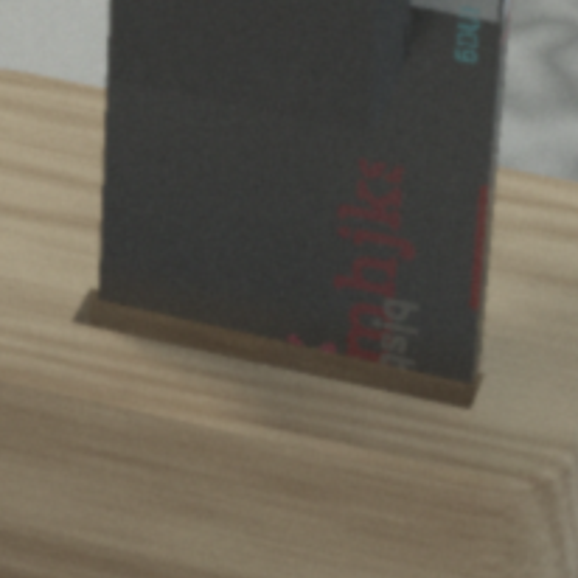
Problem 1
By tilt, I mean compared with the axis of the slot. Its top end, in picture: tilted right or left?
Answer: right
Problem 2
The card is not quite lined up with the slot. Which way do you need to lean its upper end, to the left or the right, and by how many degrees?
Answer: To the left, 2°
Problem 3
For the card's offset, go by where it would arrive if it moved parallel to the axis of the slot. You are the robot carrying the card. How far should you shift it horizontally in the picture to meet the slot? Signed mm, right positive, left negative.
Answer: -1 mm
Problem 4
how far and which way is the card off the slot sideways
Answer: 1 mm right
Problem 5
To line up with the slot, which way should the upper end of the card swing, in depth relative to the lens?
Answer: Toward the lens
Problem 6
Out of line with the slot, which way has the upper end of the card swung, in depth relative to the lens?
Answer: Away from the lens
